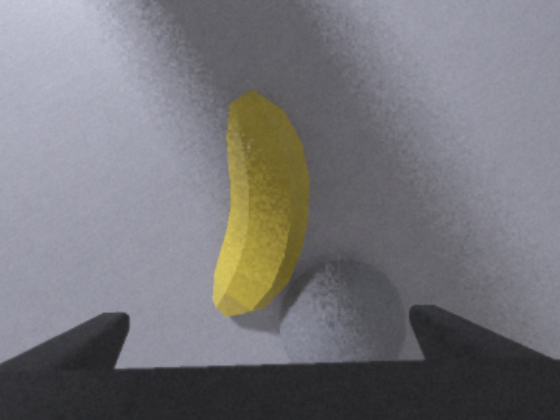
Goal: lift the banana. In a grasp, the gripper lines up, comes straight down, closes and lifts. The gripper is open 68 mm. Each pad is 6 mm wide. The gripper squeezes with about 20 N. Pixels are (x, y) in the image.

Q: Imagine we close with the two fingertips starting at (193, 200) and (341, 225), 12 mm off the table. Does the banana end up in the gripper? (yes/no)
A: yes
